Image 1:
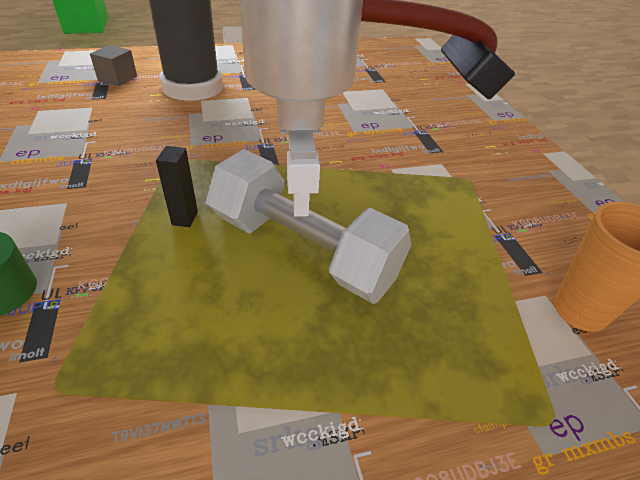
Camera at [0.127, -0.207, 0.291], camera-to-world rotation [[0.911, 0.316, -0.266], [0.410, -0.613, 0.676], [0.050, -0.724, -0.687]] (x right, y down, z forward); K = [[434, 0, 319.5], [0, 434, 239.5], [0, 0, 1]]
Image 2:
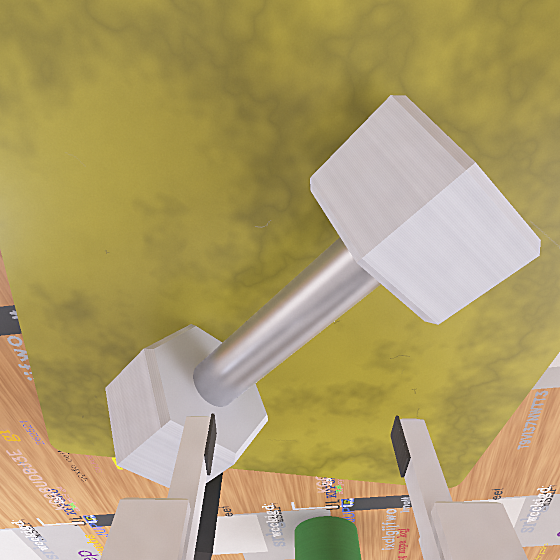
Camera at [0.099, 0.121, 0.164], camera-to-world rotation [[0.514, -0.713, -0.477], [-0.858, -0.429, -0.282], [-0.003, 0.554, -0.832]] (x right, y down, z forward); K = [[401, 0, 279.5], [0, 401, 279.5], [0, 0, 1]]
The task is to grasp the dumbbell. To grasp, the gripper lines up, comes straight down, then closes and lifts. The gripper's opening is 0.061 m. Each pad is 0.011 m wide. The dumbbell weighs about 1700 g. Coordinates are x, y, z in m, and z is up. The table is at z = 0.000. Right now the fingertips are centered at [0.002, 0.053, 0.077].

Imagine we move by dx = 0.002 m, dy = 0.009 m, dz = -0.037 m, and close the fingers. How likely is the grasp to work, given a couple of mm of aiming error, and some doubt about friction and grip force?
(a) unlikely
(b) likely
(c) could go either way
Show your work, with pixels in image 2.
Open fingertips: [209, 336] and [356, 338]
Their height above the table: 0.040 m
Way in: clear.
The fingers overlap it by 0.005 m from their tips.
They meet a corner or a slope.
That's too steep for friction to hold.
Answer: a
